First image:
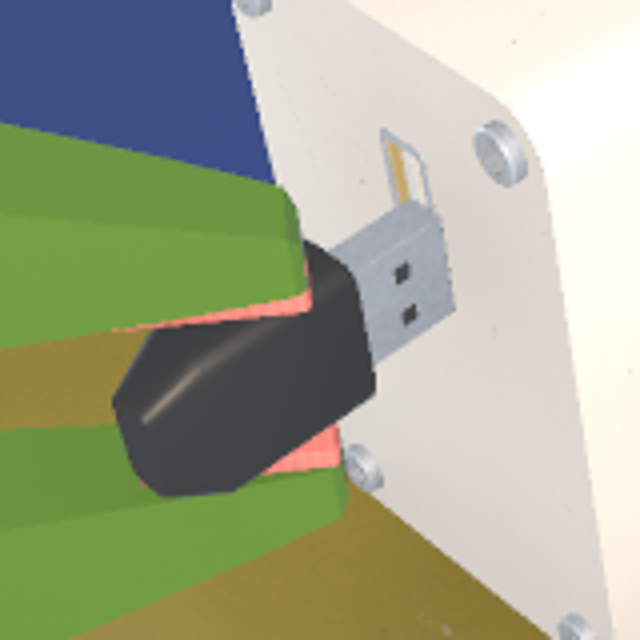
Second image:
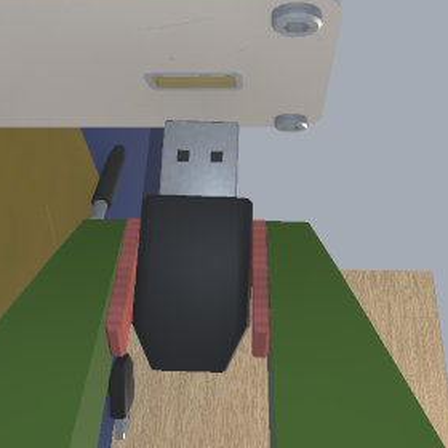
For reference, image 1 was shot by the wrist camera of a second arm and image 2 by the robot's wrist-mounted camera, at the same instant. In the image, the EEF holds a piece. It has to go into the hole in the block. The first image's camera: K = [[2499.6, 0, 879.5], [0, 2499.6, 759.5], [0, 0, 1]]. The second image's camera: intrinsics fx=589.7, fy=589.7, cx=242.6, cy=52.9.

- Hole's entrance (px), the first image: (412, 201)
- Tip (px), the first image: (434, 254)
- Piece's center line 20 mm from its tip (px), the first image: (275, 359)
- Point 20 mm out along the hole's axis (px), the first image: (247, 292)
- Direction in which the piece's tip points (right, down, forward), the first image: [0.66, -0.59, 0.47]
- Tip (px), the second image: (202, 124)
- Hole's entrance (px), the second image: (194, 81)
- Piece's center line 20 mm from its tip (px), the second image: (195, 252)
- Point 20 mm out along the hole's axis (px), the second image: (186, 215)
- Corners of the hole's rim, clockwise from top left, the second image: (149, 75), (234, 75), (236, 87), (156, 88)
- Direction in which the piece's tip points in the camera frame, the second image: [0.03, -0.94, 0.34]
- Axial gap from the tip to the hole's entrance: 0.004 m
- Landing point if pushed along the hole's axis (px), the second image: (203, 101)
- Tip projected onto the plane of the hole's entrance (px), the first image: (466, 236)
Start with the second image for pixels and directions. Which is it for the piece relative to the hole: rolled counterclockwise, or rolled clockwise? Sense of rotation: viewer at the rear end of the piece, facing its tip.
Clockwise
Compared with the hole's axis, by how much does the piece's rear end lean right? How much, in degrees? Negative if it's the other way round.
0
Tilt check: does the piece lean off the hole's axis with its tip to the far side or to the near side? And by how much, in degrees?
4° to the near side
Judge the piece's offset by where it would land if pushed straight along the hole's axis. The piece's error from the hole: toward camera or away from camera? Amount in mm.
Away from camera, 9 mm.
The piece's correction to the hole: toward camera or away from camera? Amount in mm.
Toward camera, 9 mm.
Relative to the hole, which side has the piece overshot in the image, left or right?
Right
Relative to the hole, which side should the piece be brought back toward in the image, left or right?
Left
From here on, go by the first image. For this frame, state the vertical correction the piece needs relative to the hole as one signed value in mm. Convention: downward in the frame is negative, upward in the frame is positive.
+5 mm
